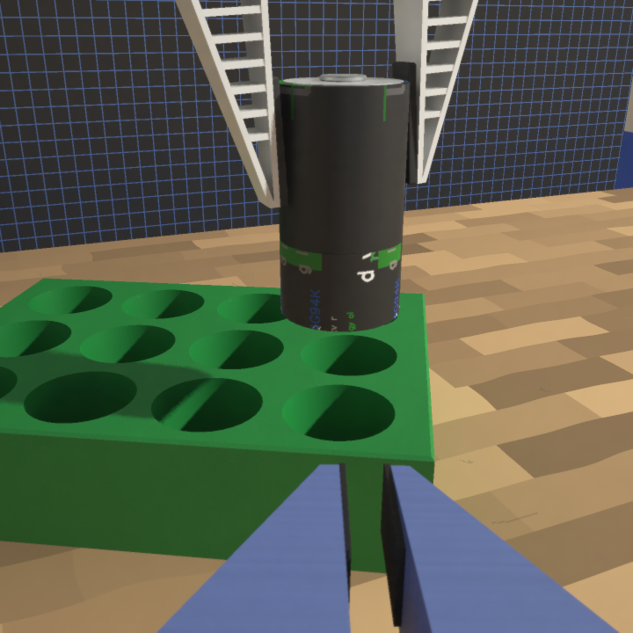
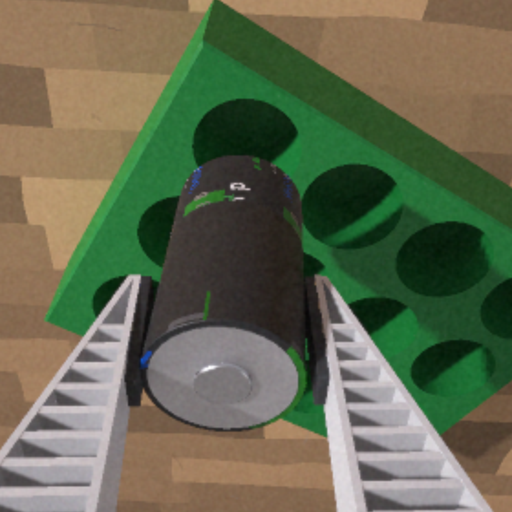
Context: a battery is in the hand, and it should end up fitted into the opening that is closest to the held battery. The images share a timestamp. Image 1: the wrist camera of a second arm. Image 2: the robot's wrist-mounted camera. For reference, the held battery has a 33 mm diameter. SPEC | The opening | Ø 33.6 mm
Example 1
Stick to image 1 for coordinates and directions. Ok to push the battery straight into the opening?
Yes. It's lined up and straight, so push it straight in.
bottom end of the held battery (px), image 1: [339, 309]
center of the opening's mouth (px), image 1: [338, 410]
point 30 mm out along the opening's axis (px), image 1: [339, 317]
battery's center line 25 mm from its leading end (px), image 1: [341, 222]
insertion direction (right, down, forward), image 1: [0.00, 0.93, 0.38]
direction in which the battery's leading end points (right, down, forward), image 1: [0.00, 0.93, 0.38]
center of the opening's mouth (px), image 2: [246, 149]
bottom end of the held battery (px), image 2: [240, 208]
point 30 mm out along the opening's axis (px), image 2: [241, 203]
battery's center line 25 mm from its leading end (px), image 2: [234, 266]
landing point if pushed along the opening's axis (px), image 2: [246, 149]
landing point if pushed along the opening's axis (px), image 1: [338, 410]
